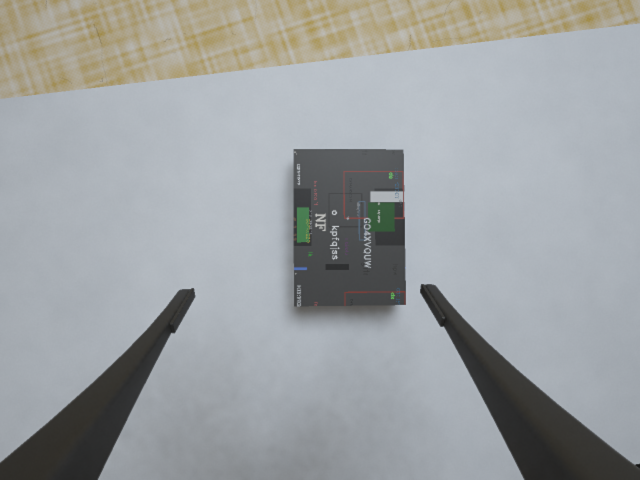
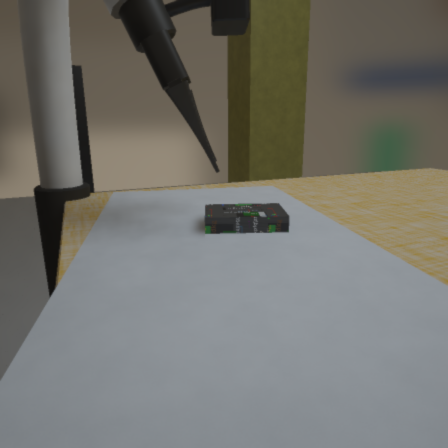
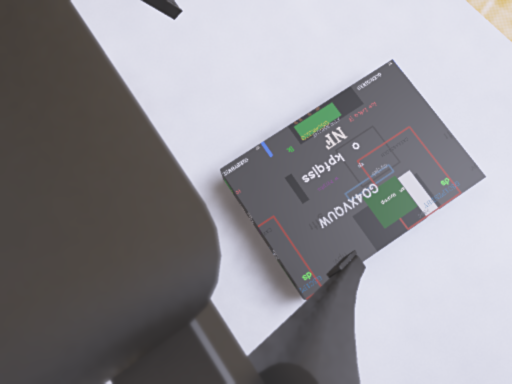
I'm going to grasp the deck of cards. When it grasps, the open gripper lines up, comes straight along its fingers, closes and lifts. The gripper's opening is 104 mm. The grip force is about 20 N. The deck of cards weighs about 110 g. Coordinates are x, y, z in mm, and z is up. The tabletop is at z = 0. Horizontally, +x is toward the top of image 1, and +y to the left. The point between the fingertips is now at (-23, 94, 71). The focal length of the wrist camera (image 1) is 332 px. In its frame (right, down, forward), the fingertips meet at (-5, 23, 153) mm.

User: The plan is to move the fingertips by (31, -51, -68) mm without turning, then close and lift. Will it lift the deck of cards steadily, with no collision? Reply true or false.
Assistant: false
